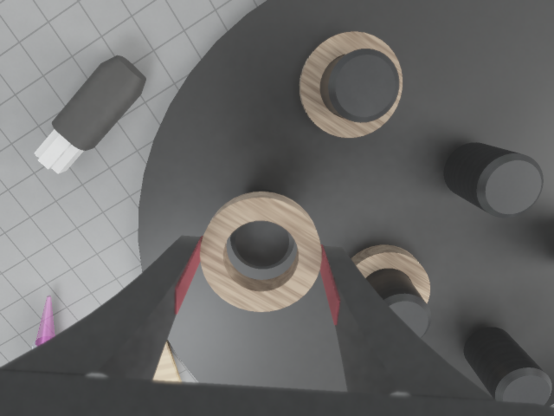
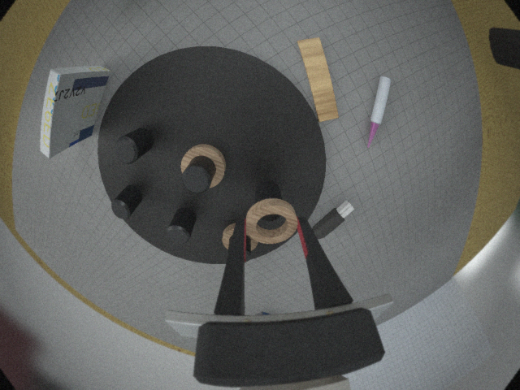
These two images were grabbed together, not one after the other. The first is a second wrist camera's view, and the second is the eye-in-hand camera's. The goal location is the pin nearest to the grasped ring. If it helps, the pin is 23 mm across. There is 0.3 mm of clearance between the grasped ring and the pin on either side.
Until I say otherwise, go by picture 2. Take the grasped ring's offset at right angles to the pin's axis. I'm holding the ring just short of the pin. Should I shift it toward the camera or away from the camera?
I should shift it toward the camera.
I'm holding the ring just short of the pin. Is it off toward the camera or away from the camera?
It's off away from the camera.
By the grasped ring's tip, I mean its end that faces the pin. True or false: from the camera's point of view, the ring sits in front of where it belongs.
False
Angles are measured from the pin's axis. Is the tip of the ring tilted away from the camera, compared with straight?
No
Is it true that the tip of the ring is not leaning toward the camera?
No
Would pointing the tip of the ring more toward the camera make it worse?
Yes
